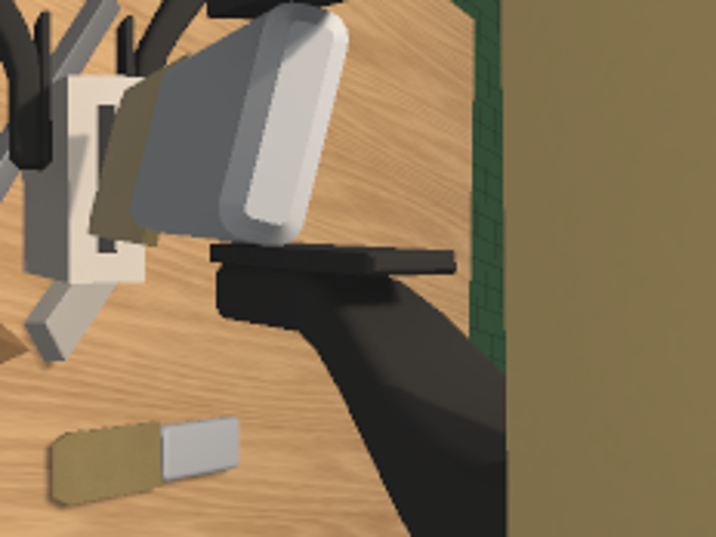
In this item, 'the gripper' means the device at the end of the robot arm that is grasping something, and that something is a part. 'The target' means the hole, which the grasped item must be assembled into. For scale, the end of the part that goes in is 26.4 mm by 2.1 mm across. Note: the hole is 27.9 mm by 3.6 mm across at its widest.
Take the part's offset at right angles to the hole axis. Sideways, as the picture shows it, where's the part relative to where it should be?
Too far left
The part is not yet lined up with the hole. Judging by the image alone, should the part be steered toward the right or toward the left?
Toward the right
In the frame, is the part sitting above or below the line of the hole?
Above
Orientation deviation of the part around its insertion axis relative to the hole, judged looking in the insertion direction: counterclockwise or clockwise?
clockwise
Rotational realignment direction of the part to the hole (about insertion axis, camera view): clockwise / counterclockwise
counterclockwise
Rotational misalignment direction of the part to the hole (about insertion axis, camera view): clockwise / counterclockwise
clockwise
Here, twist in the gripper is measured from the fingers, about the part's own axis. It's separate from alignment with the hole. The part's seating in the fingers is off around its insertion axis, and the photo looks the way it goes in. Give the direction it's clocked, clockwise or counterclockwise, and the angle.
clockwise, 15°
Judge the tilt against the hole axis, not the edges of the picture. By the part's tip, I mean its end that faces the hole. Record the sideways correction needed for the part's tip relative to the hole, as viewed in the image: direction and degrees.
Left, 7°
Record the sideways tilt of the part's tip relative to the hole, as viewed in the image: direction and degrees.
Right, 7°
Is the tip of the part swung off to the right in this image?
Yes.
